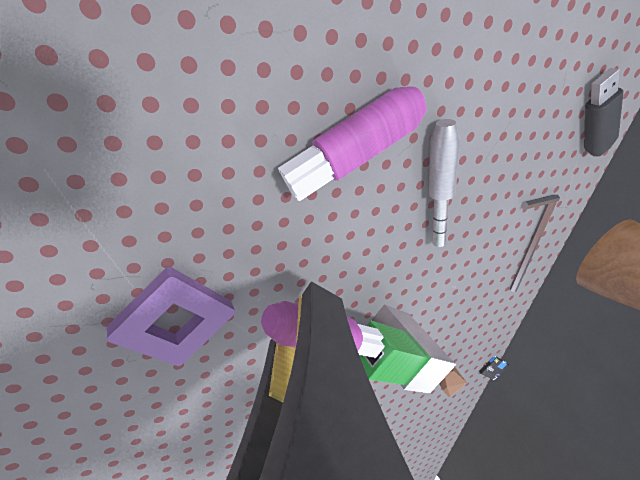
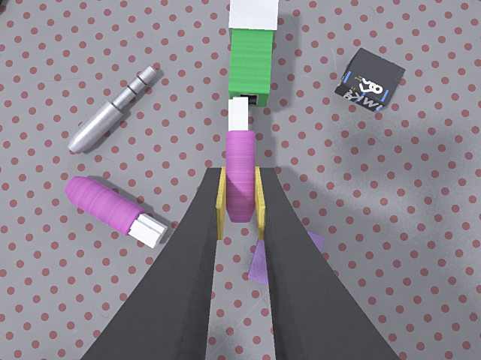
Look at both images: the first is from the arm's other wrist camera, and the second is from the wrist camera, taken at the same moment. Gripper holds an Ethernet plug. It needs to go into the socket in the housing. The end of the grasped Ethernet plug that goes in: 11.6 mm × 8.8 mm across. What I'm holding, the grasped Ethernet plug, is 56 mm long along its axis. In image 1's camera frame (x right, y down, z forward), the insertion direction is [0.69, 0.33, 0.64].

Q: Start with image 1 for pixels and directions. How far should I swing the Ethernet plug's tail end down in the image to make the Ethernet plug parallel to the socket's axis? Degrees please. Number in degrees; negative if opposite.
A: -1

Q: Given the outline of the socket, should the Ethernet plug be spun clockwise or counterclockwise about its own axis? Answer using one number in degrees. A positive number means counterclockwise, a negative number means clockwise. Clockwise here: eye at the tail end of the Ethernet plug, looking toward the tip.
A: 1

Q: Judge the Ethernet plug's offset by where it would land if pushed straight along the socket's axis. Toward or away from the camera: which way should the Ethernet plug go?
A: Away from the camera

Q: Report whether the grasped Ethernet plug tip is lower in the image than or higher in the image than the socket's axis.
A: higher

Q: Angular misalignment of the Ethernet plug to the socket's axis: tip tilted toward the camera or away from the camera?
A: toward

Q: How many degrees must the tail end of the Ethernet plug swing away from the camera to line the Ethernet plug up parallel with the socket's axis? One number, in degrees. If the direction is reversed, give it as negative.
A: -4

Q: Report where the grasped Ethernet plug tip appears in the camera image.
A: (373, 342)

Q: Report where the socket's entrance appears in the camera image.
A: (369, 349)

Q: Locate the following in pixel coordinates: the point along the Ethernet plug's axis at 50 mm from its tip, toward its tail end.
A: (282, 322)

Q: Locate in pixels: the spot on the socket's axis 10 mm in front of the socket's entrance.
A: (355, 345)

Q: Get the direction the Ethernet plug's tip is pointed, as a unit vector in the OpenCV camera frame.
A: [0.75, 0.31, 0.59]

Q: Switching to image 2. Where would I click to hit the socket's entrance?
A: (248, 99)

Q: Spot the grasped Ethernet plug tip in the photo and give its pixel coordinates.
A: (240, 101)

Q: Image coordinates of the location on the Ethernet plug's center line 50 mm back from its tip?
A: (240, 209)

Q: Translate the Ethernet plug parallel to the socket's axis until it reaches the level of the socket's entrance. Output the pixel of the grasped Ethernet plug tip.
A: (240, 99)

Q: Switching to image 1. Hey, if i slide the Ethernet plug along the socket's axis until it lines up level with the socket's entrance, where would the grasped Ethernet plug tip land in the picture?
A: (374, 342)
